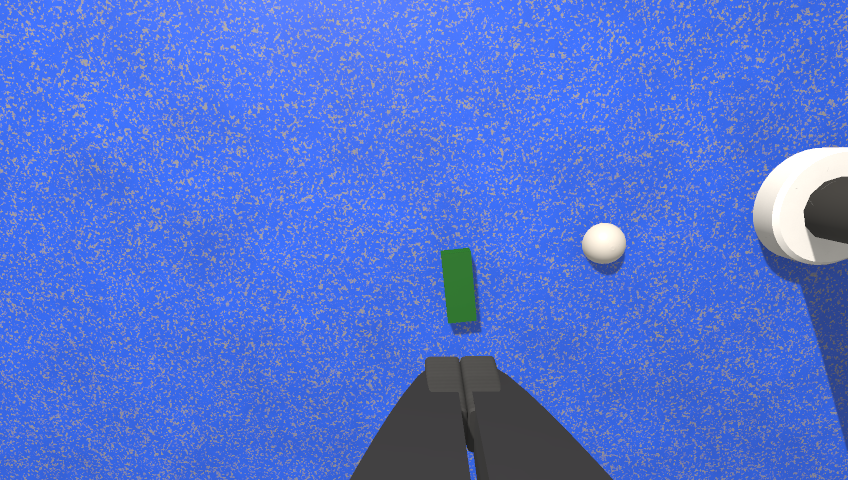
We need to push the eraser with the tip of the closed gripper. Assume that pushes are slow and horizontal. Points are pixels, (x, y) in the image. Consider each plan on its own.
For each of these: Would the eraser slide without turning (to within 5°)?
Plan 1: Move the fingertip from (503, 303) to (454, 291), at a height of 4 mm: No.
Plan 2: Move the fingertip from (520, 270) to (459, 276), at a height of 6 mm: No.
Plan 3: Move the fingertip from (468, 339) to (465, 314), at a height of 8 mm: Yes.
